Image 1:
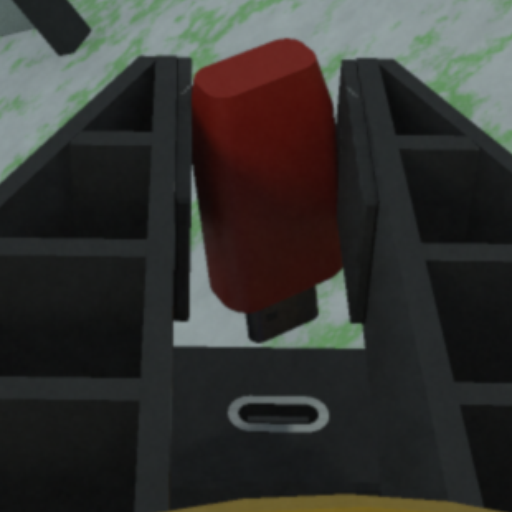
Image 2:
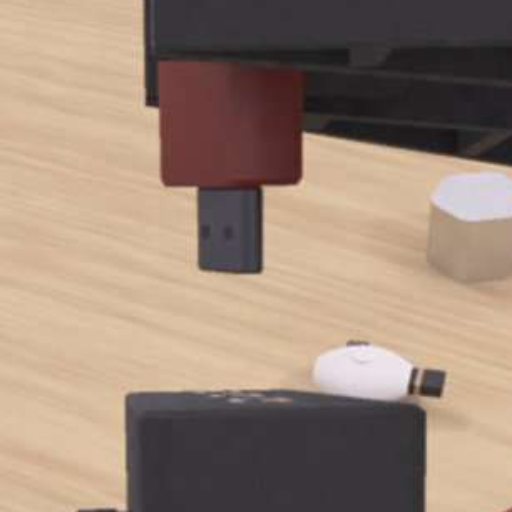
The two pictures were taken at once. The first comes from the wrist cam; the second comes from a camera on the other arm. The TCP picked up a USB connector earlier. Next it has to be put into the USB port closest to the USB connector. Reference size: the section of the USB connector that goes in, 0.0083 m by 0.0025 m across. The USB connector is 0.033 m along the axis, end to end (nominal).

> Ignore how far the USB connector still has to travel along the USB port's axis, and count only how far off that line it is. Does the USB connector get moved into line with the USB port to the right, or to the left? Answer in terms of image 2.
right

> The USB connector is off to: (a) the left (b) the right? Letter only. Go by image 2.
a

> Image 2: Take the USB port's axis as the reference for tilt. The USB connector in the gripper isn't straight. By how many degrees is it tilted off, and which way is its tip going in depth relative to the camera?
7.6°, tip away from the camera

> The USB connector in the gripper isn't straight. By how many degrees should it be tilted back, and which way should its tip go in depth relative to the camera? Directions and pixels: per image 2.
7.6°, tip toward the camera

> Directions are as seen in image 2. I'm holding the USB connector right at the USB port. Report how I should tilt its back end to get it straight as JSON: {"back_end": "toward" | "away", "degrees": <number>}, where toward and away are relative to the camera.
{"back_end": "away", "degrees": 7.6}
